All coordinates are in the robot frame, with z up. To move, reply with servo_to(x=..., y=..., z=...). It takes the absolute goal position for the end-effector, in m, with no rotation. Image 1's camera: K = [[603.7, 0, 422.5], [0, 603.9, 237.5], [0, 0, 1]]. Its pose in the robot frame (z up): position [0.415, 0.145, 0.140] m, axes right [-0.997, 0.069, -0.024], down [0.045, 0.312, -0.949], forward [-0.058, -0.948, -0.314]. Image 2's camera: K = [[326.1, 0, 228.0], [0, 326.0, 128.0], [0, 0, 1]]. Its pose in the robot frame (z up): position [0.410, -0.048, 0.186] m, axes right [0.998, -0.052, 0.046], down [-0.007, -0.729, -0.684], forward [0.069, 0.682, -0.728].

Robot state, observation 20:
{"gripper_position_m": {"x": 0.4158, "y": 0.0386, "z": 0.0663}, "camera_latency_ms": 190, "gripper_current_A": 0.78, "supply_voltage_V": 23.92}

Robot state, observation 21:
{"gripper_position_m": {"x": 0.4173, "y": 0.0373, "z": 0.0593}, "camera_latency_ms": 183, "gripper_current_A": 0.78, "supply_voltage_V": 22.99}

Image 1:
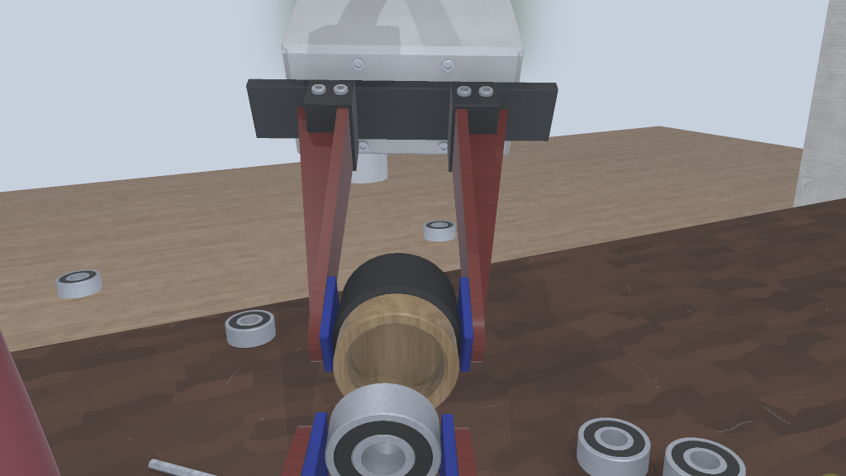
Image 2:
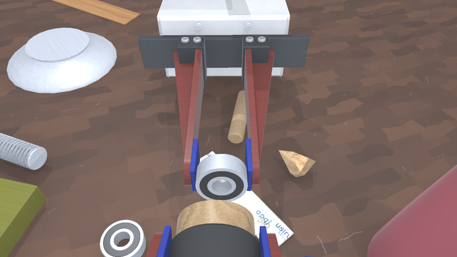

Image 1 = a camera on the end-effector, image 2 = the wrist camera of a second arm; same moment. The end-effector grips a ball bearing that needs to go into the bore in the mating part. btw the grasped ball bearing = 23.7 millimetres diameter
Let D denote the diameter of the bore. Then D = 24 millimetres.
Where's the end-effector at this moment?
{"x": 0.4173, "y": 0.0373, "z": 0.0593}
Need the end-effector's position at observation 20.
{"x": 0.4158, "y": 0.0386, "z": 0.0663}
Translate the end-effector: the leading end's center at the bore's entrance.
servo_to(x=0.4142, y=0.0187, z=0.0624)
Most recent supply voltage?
22.99 V
